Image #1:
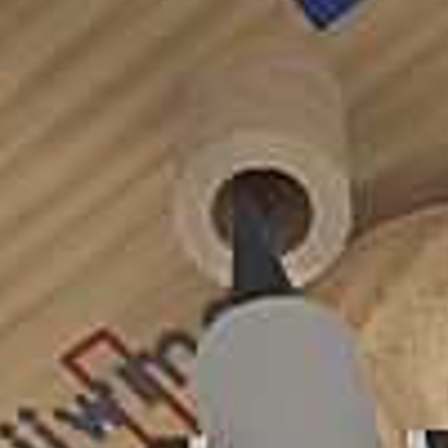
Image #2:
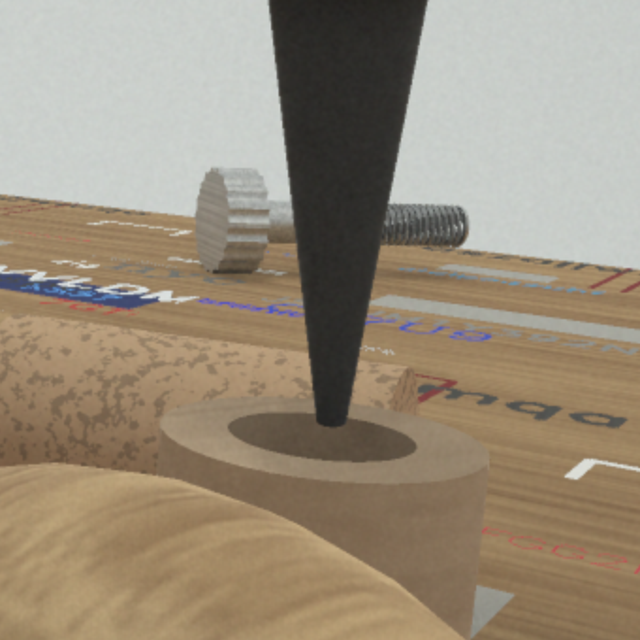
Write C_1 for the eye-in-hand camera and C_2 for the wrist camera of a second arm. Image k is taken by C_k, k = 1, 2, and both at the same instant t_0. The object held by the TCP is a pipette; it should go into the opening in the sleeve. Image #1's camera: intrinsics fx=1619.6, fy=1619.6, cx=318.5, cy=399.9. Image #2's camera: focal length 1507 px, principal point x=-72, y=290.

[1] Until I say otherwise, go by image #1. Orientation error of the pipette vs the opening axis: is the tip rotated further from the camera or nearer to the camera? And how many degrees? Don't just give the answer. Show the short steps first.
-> If it were straight, the pipette would be seen about 26° from end-on
It's seen about 34° from end-on
Its rear end leans 34 - 26 = 8° further from the camera, so its tip points nearer to the camera
So: Nearer, 8°

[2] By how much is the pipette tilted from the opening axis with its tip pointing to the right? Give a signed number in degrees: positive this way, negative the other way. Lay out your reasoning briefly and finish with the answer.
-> Tip at x=243, y=199
30 mm back along its center line: x=271, y=342
If it were straight, that would be at x=237, y=314
The difference has a component of 34.9 px to the right
At about 8.74 px/mm, that's 34.9 / 8.74 = 4.0 mm
Its rear end leans asin(4.0 / 30) = 8° that way, so its tip points to the left
So: -8

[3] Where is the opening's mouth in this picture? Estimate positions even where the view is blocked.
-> x=262, y=214

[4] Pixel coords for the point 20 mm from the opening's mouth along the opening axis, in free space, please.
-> x=260, y=288

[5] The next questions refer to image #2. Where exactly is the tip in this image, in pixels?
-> x=331, y=421

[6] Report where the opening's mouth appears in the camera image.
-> x=321, y=435

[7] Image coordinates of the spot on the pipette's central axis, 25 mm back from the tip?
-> x=343, y=91

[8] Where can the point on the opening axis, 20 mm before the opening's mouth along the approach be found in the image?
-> x=345, y=161

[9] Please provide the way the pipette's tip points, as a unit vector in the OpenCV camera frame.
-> [0.05, 0.94, 0.33]

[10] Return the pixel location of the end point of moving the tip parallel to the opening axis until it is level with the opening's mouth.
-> x=330, y=425

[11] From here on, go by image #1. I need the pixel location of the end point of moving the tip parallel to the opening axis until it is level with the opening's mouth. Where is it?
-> x=243, y=198

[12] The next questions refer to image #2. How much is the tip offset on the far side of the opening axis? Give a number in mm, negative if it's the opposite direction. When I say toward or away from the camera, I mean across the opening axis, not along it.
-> 3.3

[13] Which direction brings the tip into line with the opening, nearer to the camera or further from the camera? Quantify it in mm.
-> Nearer, 3.3 mm
